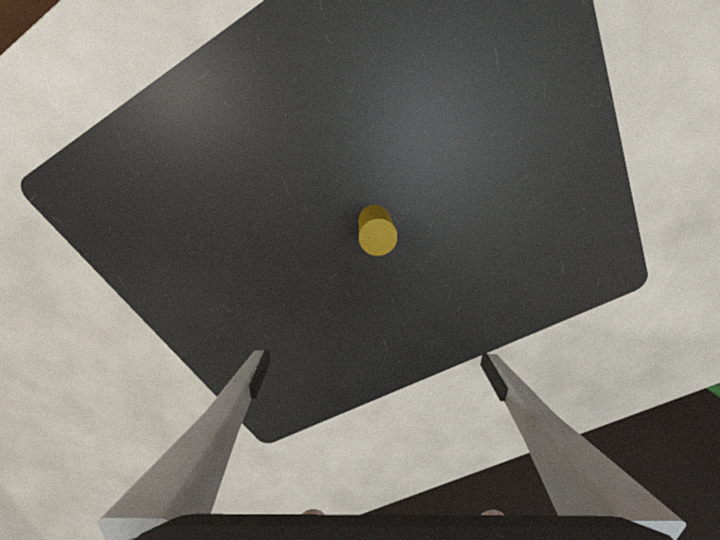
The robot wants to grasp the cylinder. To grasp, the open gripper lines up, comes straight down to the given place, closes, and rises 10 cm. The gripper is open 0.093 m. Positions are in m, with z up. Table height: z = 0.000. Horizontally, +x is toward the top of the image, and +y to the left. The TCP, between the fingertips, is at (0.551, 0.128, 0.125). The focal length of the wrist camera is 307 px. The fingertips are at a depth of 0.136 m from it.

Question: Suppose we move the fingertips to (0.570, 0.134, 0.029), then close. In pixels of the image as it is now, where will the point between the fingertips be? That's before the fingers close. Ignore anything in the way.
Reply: (361, 246)

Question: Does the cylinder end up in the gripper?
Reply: No.
